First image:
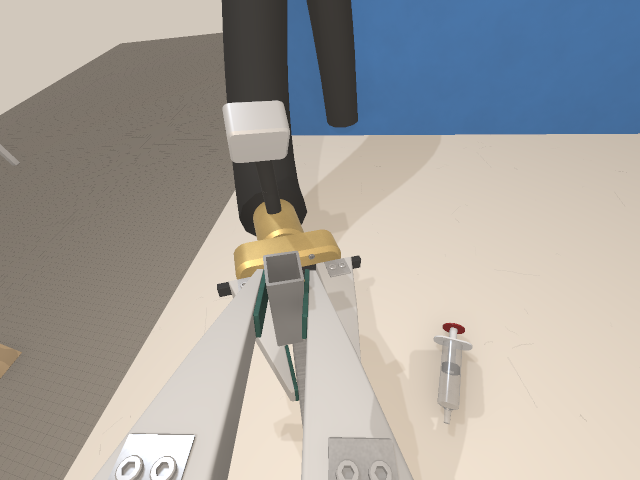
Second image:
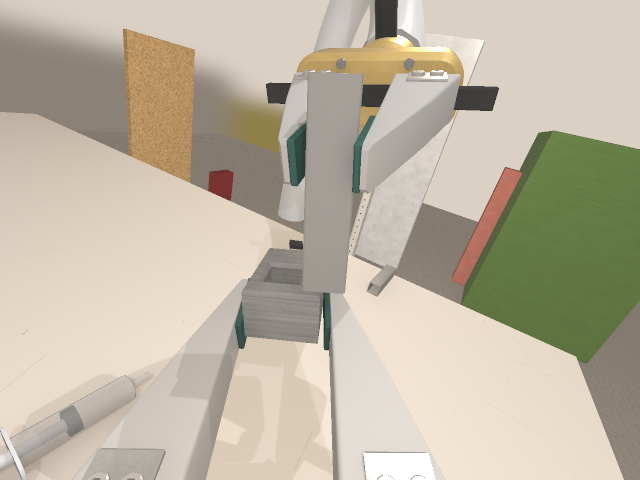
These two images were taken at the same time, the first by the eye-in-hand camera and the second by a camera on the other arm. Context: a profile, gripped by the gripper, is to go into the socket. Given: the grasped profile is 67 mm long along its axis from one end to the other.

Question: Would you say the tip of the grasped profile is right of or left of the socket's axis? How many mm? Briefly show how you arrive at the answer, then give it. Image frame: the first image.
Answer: Tip at [288, 331], socket at [326, 365]
Gap along the axis ≈ 8.4 mm
Pushed straight in, it lands at [289, 336]
Its miss has a component of 38.1 px left
Scale that way ≈ 1.71 px/mm
Offset = 38.1 / 1.71 = 22.3 mm
Answer: 22.3 mm left

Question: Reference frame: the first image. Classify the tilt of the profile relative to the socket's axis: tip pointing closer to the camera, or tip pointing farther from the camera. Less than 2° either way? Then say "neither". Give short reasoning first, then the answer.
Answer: Tip at [288, 331]
50 mm back along its center line: [284, 288]
If it were straight, that would be at [284, 288]
The difference has a component of 0.1 px farther from the camera
At about 1.97 px/mm, that's 0.1 / 1.97 = 0.1 mm
Its back end leans asin(0.1 / 50) = 0° that way
Answer: neither

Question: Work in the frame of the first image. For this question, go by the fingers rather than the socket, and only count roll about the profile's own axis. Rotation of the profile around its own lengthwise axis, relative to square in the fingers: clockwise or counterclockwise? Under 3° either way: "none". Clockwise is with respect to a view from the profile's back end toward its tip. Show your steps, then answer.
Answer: Across its tip, its midline runs from [275, 333] to [301, 329]
Square in the fingers, that would run from [275, 331] to [301, 331]
So it's rolled about 13° counterclockwise
Answer: Counterclockwise

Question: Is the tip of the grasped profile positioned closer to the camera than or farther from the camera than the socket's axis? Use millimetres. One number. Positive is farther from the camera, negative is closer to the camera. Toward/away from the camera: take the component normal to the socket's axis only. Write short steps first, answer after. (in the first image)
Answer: The first image: tip at [288, 331], socket at [326, 365]
The second image: tip at [324, 281], socket at [284, 272]
Let g be the gap along the axis, d the offset away from the first image's camera, and s the offset to the right in the first image
s ≈ -22.3 mm
In the first image it looks 13.0 mm out along the axis: 0.28 g + 0.94 d + 0.2 s = 13.0
In the second image it looks -3.4 mm out along the axis: 0.89 g - 0.43 d + 0.17 s = -3.4
Solving: g = 8.2 mm, d = 16.1 mm
Answer: 16.1

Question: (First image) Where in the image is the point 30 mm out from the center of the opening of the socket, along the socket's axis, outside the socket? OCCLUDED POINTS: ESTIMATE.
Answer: [330, 347]

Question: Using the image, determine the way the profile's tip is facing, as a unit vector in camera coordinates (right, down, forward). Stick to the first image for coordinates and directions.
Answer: [-0.04, 0.63, 0.78]

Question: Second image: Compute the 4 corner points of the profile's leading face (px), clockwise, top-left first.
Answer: [306, 271], [344, 273], [345, 294], [301, 290]

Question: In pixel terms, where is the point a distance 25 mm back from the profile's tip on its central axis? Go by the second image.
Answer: [328, 216]

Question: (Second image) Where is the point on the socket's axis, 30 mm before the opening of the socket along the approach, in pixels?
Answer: [284, 207]

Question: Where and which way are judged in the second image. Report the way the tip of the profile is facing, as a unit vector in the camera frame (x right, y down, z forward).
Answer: [-0.04, 0.93, 0.36]

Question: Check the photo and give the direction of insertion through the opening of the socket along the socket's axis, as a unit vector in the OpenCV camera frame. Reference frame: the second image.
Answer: [-0.05, 0.93, 0.36]

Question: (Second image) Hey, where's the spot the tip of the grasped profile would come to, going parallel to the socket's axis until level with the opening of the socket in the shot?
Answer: [323, 301]

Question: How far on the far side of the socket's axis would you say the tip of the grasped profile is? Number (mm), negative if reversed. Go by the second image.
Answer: -22.2

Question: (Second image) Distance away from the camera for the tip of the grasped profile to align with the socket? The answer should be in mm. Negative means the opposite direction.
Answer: 22.2
